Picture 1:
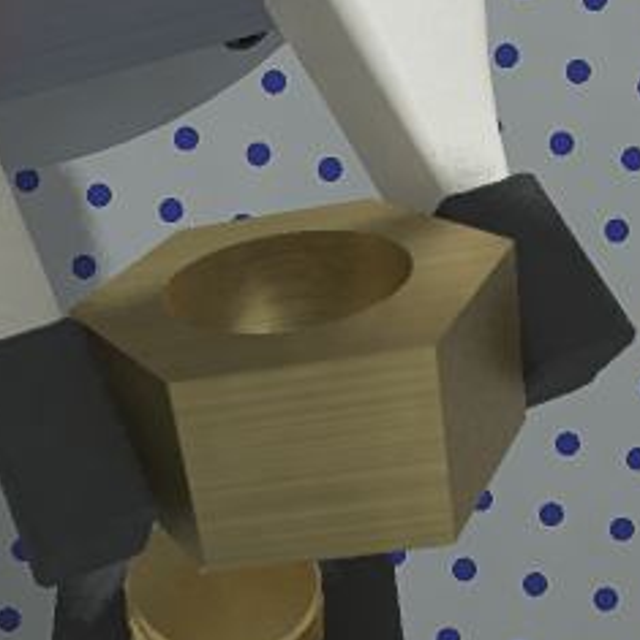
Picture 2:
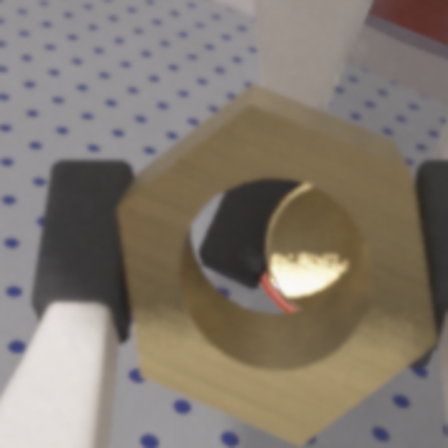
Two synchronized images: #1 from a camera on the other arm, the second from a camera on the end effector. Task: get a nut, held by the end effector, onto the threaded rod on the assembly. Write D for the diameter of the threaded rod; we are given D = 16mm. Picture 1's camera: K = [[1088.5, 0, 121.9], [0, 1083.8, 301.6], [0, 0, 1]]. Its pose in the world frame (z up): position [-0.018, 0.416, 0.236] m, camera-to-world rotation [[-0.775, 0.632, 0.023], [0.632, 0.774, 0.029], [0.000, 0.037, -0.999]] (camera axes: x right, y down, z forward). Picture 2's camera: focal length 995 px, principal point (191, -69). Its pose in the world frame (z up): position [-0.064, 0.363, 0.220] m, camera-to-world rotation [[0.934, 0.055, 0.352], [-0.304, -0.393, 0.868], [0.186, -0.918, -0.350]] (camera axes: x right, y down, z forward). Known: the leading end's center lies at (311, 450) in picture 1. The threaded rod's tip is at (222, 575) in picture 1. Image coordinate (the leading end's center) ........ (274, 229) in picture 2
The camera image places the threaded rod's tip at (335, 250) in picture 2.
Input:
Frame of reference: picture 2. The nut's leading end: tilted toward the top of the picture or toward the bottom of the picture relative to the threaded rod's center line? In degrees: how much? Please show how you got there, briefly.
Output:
Leading end at (274, 229)
10 mm back along its center line: (274, 261)
If it were straight, that would be at (270, 229)
The difference has a component of 32.0 px toward the bottom of the picture
At about 11.64 px/mm, that's 32.0 / 11.64 = 2.7 mm
Its back end leans asin(2.7 / 10) = 16° that way, so its leading end points toward the top of the picture
Answer: Up, 16 deg
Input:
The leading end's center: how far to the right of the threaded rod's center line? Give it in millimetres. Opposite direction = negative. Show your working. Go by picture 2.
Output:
Leading end at (274, 229), threaded rod at (335, 250)
Gap along the axis ≈ 13.1 mm
Pushed straight on, it lands at (278, 229)
Its miss has a component of 56.5 px to the left
Scale that way ≈ 9.0 px/mm
Offset = 56.5 / 9.0 = 6.3 mm
Answer: -6.3
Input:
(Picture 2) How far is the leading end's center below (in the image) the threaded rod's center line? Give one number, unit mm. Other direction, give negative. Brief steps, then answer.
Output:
Leading end at (274, 229), threaded rod at (335, 250)
Gap along the axis ≈ 13.1 mm
Pushed straight on, it lands at (278, 229)
Its miss has a component of 20.1 px toward the top of the picture
Scale that way ≈ 9.37 px/mm
Offset = 20.1 / 9.37 = 2.1 mm
Answer: -2.1
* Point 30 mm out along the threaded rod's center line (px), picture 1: (211, 266)
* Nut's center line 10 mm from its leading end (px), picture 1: (291, 325)
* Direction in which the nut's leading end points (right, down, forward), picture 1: [0.20, 0.90, 0.38]
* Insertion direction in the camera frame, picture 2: [0.11, 0.29, 0.95]
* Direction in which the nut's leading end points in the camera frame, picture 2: [0.08, 0.01, 1.00]
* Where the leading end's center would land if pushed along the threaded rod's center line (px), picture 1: (307, 568)
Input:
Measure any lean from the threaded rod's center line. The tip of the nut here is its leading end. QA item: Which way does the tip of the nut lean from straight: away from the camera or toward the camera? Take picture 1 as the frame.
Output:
The tip leans 14° toward the camera.
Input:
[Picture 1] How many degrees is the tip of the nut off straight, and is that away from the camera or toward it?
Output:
14°, toward the camera
